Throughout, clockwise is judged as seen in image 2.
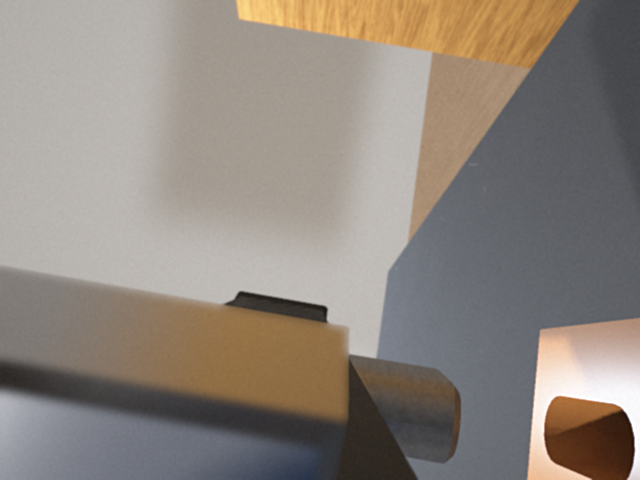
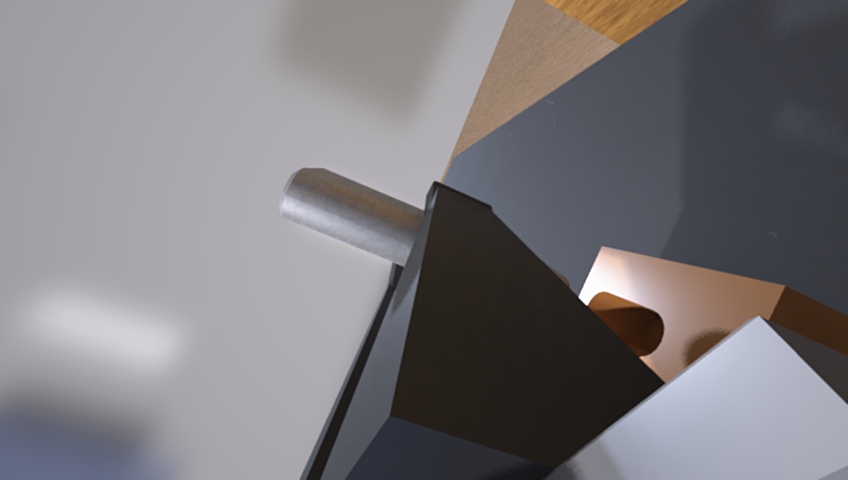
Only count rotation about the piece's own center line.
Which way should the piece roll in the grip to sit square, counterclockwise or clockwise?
clockwise
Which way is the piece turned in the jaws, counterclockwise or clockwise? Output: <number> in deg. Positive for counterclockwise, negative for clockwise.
21
